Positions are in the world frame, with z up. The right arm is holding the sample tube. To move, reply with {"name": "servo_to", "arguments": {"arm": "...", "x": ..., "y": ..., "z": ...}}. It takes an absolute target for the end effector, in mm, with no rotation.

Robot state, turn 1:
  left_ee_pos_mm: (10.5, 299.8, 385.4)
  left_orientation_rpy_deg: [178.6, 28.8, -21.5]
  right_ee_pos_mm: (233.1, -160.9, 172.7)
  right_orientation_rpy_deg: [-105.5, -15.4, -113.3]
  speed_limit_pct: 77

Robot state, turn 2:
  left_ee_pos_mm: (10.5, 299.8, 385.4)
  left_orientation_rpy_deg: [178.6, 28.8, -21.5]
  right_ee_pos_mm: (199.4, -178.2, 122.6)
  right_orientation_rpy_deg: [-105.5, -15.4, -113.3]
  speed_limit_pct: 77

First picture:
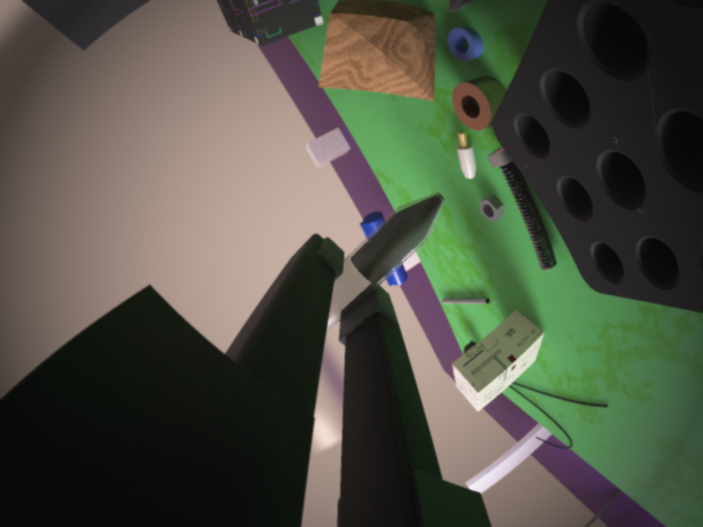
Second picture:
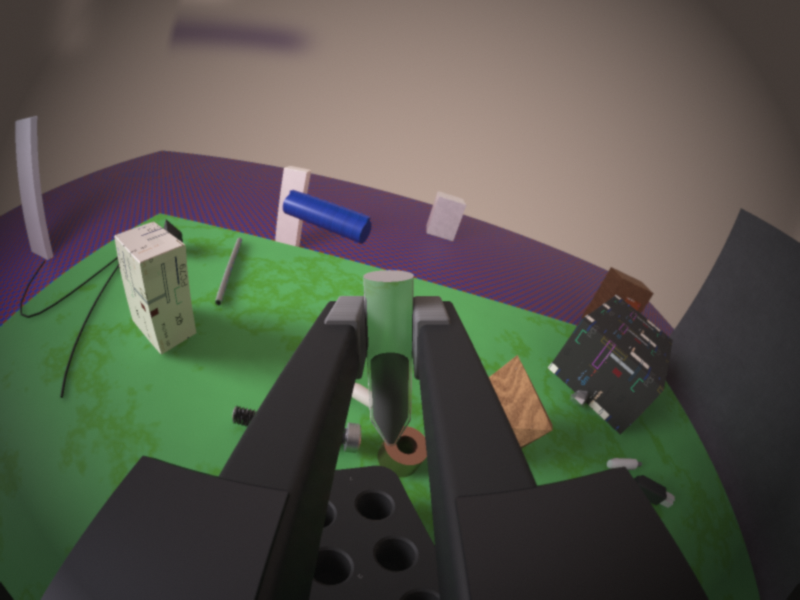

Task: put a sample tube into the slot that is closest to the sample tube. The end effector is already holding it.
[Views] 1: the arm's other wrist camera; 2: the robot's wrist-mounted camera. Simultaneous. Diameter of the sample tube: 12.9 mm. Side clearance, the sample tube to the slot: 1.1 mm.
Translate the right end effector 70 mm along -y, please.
{"name": "servo_to", "arguments": {"arm": "right", "x": 199.4, "y": -248.2, "z": 122.6}}
